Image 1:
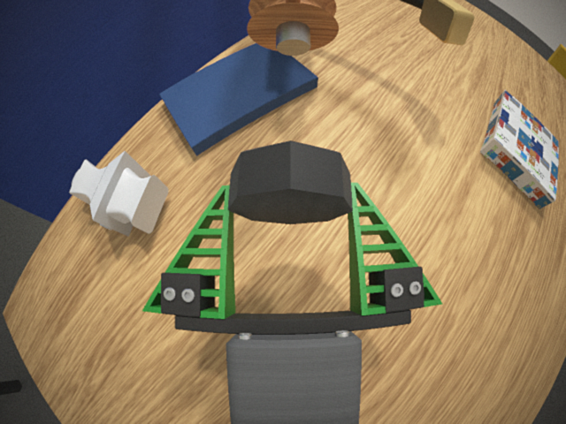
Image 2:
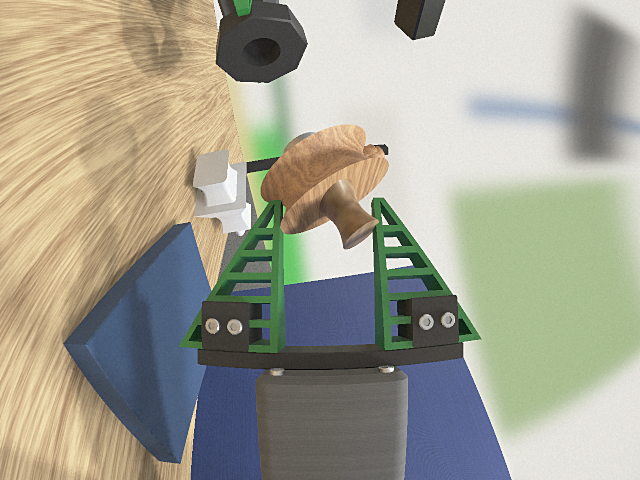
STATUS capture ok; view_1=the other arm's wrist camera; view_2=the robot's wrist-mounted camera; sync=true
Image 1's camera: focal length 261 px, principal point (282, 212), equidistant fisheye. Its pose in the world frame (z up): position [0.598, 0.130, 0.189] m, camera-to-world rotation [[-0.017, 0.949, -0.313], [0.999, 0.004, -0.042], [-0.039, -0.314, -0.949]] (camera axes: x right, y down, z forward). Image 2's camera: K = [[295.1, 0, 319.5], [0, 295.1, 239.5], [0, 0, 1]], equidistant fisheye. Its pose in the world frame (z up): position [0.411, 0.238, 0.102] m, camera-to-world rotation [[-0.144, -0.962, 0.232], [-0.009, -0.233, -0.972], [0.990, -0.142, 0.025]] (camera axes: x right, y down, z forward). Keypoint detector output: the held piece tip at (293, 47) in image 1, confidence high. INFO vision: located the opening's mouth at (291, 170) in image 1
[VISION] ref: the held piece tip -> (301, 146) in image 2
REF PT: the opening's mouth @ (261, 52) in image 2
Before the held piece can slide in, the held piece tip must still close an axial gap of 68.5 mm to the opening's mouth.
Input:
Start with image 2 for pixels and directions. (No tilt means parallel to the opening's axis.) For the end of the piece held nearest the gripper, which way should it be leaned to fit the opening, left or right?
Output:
left

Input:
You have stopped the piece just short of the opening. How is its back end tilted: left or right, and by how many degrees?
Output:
Right, 19°

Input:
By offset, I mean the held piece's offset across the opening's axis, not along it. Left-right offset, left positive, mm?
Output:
-11 mm

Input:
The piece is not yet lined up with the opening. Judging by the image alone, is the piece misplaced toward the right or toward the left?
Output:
Toward the right

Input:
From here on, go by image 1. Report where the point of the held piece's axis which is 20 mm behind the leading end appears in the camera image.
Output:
(292, 20)

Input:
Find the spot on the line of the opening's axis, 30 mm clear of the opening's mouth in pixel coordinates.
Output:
(291, 114)

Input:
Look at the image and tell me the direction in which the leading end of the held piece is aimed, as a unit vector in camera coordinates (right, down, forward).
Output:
[0.00, 1.00, 0.07]

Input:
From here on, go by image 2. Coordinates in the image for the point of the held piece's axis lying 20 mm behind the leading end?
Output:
(325, 182)

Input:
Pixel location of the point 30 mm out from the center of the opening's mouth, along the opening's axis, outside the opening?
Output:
(266, 89)

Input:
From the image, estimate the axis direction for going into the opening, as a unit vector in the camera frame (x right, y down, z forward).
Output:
[-0.20, -0.95, 0.23]

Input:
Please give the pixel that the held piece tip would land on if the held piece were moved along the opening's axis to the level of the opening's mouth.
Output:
(280, 47)

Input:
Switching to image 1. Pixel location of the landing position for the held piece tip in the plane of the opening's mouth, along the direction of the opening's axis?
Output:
(294, 158)
